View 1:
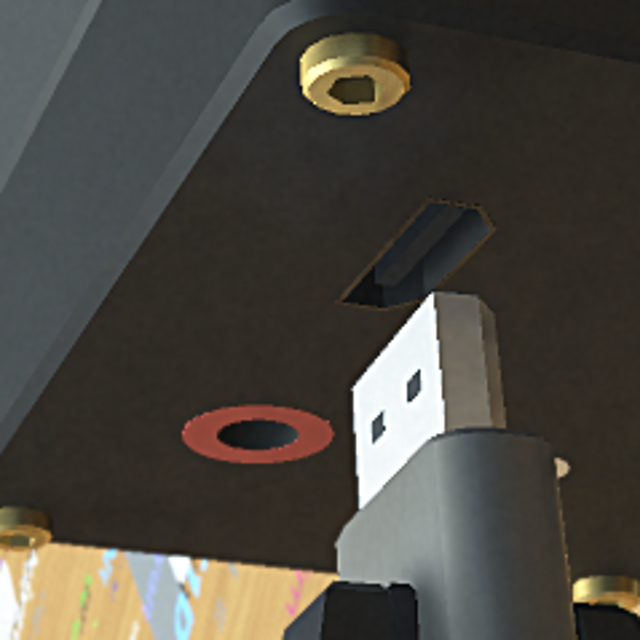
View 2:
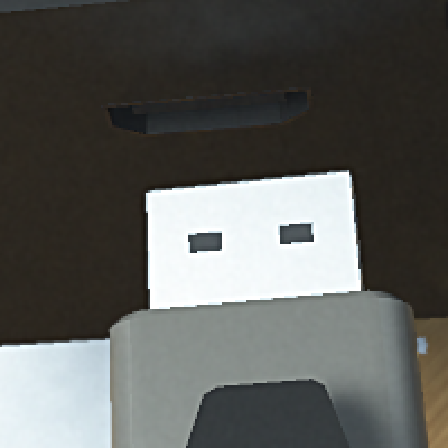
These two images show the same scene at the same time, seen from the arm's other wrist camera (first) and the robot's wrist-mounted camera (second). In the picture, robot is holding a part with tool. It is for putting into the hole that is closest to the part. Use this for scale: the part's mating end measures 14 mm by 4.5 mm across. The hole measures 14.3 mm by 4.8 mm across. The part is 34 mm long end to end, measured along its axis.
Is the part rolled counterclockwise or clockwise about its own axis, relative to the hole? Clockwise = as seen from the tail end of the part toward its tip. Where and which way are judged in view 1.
Counterclockwise
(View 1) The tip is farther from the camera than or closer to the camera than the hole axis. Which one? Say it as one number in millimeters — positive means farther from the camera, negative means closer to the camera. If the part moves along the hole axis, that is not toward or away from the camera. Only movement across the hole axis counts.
-3.1
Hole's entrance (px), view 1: (420, 258)
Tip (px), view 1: (426, 341)
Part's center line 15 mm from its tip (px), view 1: (448, 595)
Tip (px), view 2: (251, 191)
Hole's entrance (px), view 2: (209, 113)
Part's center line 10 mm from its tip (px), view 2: (260, 331)
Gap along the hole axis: 6.9 mm
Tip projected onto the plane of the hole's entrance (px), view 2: (246, 102)
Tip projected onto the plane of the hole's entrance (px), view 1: (420, 236)
